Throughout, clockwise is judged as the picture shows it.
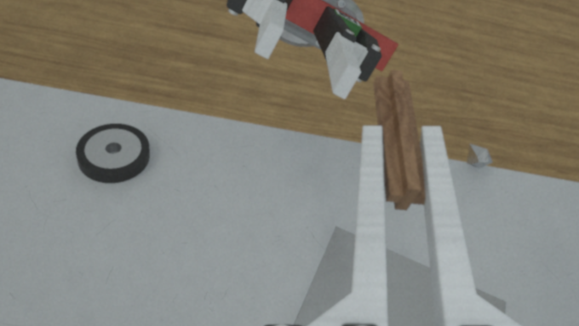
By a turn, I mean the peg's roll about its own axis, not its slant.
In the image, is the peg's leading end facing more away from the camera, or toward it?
away

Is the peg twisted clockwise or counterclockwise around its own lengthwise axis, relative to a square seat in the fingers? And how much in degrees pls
16° clockwise

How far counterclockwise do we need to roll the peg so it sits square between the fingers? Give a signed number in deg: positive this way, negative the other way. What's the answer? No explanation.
16
